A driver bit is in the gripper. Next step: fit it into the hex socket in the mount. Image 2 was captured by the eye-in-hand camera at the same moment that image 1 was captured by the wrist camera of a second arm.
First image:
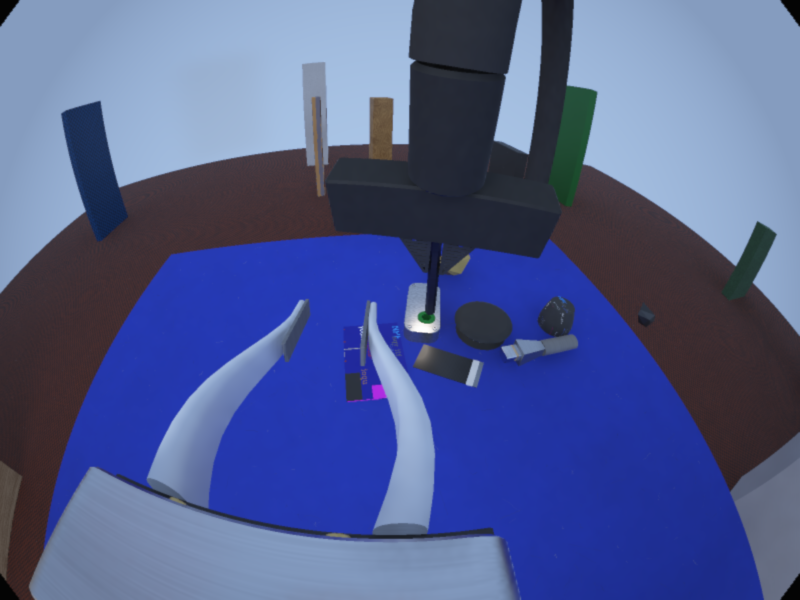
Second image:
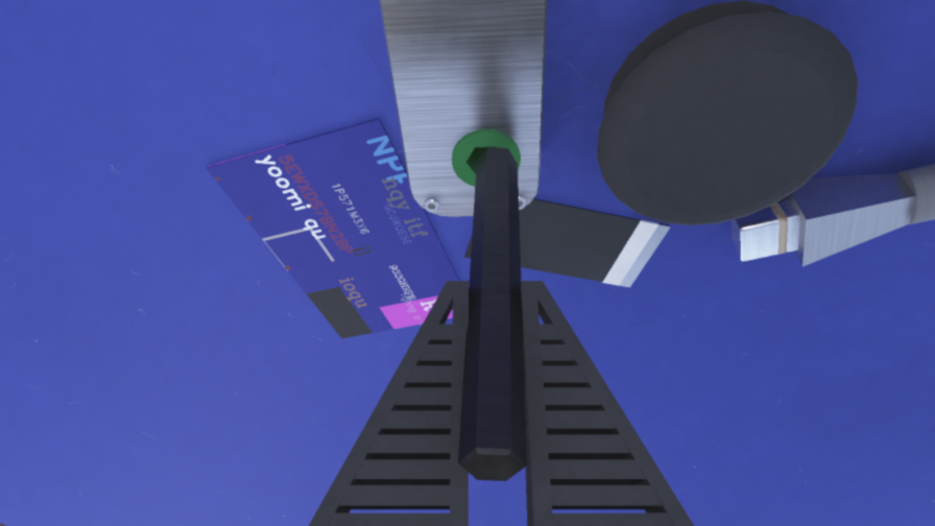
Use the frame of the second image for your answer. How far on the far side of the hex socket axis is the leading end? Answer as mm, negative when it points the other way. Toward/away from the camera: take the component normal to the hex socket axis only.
-3
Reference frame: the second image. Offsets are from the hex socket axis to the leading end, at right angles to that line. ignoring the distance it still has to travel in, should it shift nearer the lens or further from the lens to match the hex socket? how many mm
further from the lens, 3 mm
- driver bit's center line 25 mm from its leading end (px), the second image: (496, 226)
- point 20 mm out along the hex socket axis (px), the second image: (486, 214)
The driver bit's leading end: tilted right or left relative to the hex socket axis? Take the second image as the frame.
right
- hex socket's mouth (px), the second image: (486, 161)
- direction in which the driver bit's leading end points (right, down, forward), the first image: [-0.02, 0.81, 0.58]
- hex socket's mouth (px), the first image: (426, 317)
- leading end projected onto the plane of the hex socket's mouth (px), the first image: (429, 315)
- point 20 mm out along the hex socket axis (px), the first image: (428, 301)
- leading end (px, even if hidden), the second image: (497, 161)
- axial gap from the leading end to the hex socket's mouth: 4 mm
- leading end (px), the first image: (429, 312)
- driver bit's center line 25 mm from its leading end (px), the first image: (431, 290)
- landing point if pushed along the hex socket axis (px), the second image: (496, 152)
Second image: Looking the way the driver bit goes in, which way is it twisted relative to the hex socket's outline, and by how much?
Clockwise, 3°
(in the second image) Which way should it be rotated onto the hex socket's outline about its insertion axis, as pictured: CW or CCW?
CCW
